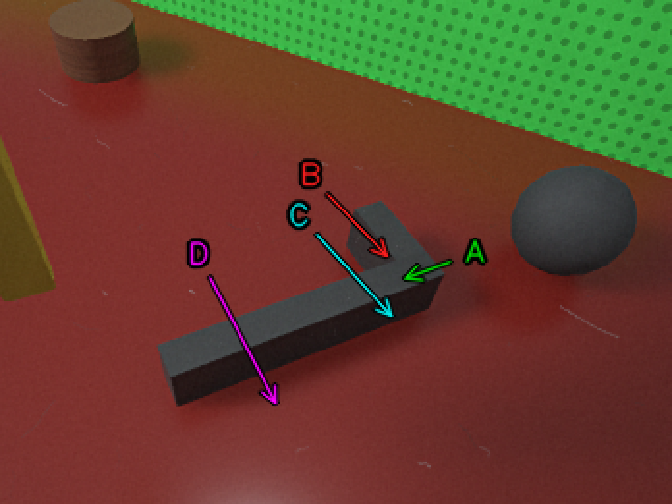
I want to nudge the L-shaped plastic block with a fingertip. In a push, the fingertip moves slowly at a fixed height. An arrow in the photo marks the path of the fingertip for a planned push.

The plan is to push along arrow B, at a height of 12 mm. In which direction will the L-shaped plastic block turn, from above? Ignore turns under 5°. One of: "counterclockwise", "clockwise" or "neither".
clockwise
